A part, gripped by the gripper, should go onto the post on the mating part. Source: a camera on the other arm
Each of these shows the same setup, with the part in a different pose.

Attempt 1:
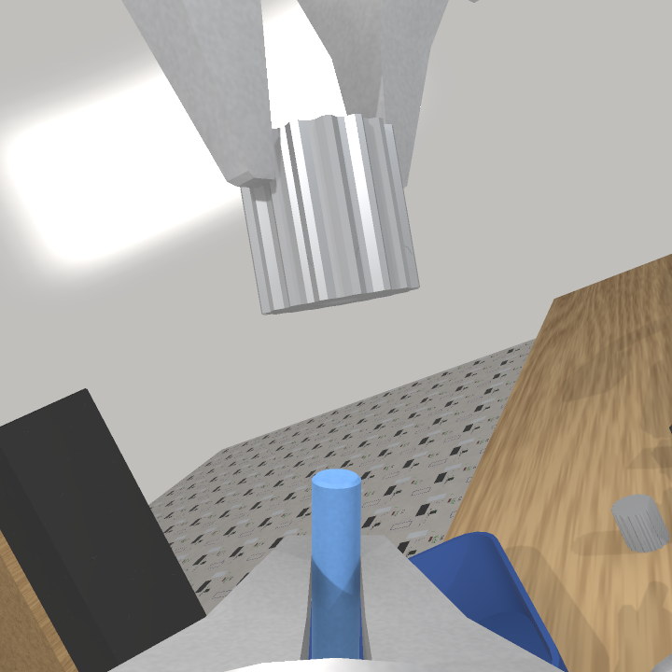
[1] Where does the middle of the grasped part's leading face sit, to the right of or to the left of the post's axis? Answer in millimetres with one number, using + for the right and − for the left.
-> 0.4
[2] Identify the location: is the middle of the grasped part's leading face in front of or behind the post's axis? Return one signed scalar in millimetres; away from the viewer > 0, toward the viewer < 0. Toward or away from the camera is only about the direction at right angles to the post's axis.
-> -4.0
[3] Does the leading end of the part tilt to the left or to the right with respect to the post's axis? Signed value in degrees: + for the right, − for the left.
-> 10.0
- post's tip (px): (336, 476)

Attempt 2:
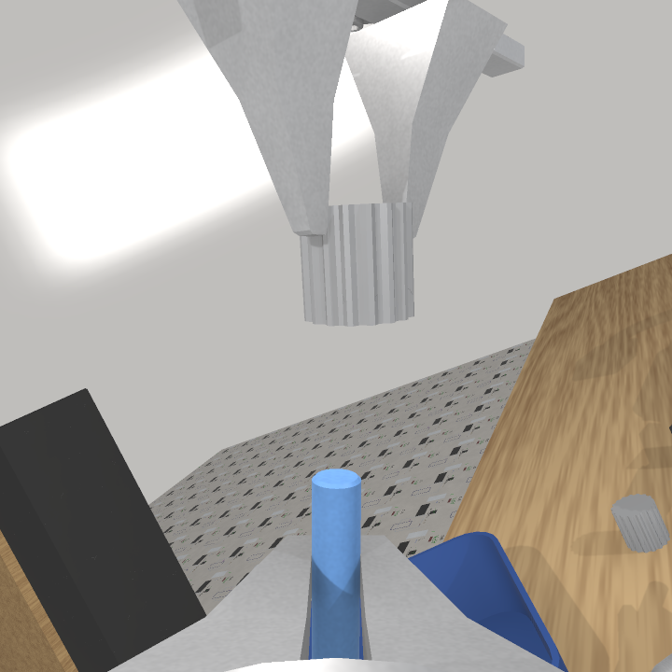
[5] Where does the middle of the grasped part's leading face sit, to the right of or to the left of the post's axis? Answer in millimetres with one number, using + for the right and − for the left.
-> 3.6
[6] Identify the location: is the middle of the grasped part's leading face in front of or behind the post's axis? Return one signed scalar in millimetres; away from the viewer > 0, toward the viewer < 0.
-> 32.7
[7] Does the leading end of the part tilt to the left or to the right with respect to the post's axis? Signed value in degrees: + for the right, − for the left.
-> 2.9
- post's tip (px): (336, 476)

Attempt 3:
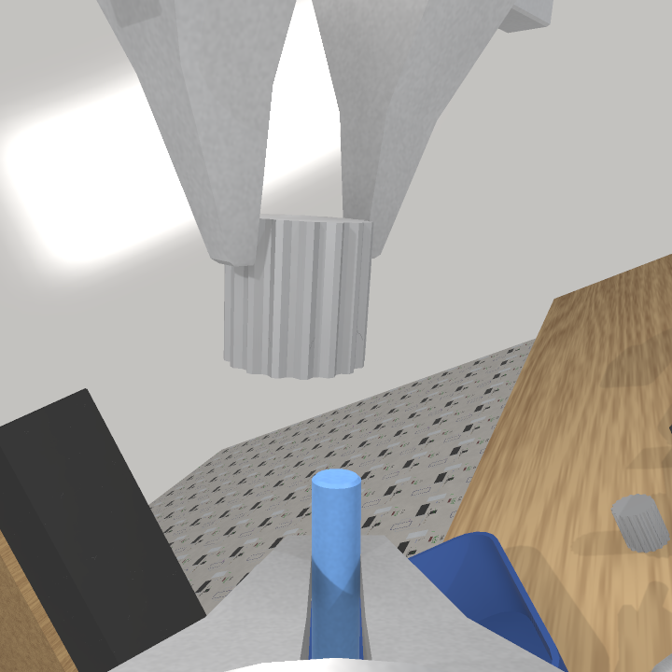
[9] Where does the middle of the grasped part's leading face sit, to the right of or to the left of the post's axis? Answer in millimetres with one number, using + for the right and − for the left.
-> -6.5
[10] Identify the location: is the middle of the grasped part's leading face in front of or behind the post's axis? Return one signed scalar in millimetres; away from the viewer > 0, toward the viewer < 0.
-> 6.7
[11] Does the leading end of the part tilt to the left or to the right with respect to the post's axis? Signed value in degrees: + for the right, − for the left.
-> -2.5
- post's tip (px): (336, 476)

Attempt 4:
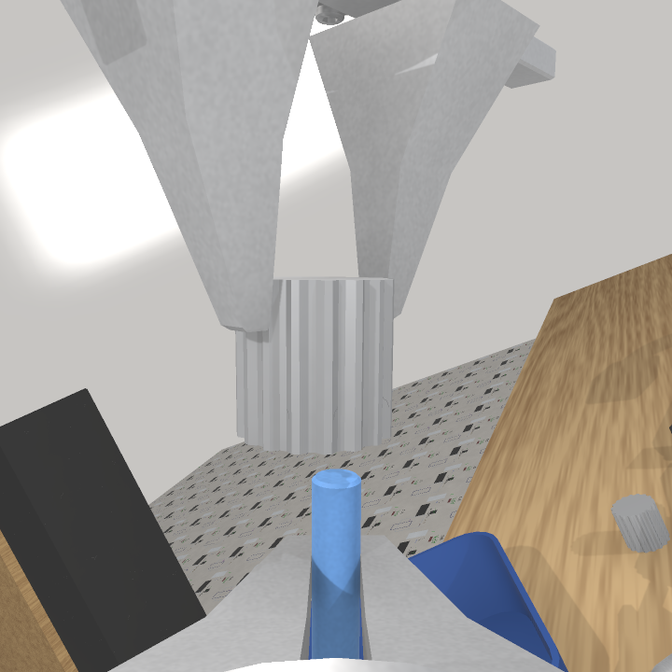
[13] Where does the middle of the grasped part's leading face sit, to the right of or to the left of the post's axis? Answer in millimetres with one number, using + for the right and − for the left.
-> -3.3
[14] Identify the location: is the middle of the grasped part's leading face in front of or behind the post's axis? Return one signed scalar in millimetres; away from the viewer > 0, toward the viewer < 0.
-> -3.1
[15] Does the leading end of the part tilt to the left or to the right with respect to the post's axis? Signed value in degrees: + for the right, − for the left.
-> 0.0
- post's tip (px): (336, 476)

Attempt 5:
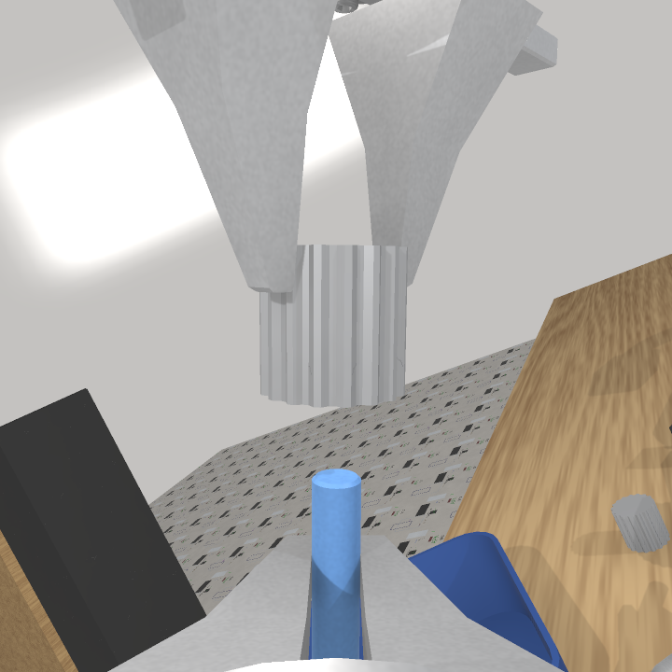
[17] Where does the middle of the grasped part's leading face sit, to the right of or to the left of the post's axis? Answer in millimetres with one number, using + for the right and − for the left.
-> -0.7
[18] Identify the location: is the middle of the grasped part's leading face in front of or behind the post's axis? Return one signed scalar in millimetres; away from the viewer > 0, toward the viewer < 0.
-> 3.2
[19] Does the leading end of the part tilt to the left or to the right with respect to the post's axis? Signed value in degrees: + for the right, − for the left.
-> 0.0
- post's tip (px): (336, 476)

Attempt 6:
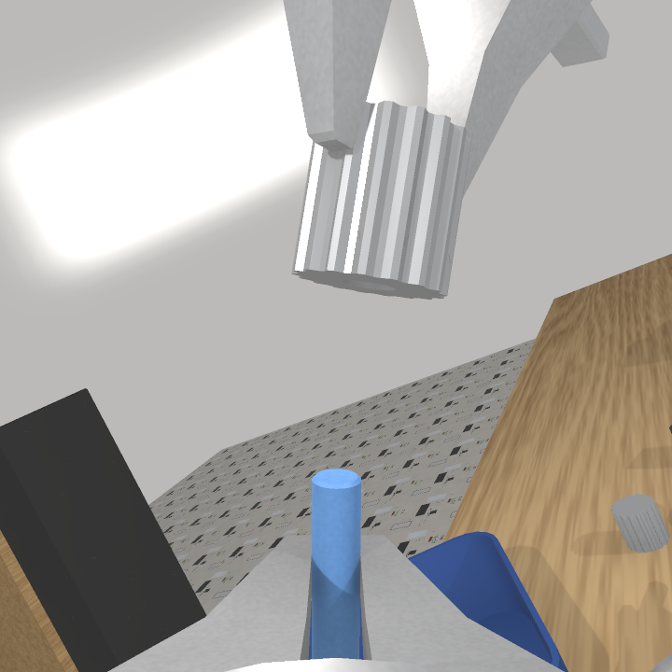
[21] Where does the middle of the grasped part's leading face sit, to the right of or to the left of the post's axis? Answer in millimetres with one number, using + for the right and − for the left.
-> 4.4
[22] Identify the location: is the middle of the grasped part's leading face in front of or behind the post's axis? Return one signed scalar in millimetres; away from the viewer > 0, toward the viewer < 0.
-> -1.7
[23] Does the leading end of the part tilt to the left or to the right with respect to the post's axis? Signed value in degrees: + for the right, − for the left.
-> -8.5
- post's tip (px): (336, 476)

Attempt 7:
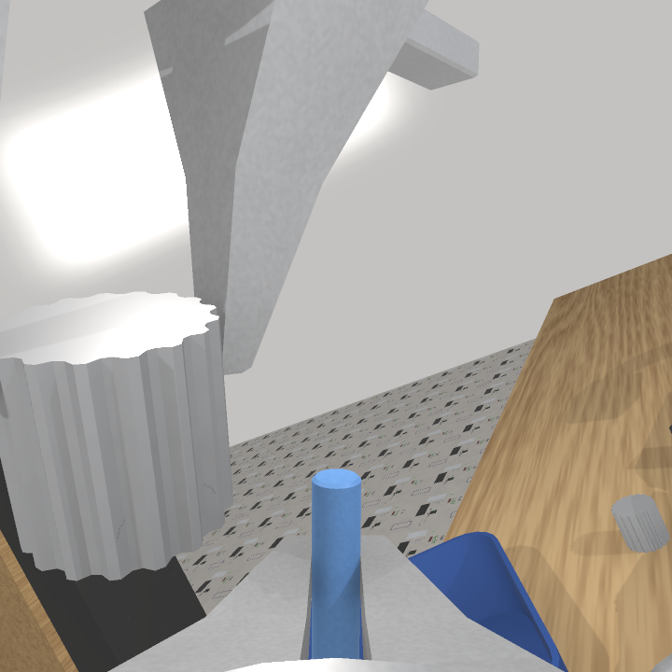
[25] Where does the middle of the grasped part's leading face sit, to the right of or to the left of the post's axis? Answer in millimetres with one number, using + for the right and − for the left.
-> -26.1
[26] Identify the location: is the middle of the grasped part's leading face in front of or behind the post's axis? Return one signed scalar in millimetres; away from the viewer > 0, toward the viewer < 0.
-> -19.6
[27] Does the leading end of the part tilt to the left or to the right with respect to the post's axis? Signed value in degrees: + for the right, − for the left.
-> 2.6
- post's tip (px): (336, 476)

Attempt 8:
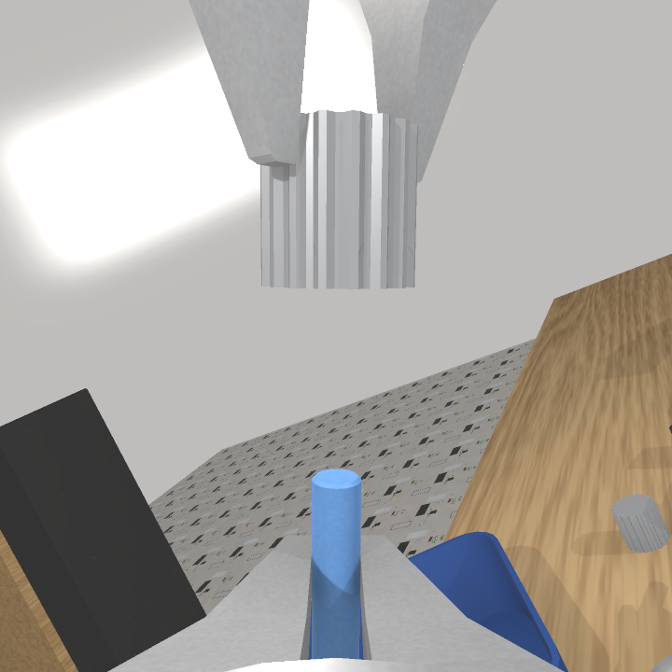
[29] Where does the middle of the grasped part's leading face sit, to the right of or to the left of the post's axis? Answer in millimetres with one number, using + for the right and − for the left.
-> 0.0
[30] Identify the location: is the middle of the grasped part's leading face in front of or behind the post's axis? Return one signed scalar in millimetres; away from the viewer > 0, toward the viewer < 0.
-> 0.0
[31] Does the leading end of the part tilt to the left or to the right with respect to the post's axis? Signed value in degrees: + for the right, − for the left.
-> 0.0
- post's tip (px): (336, 476)
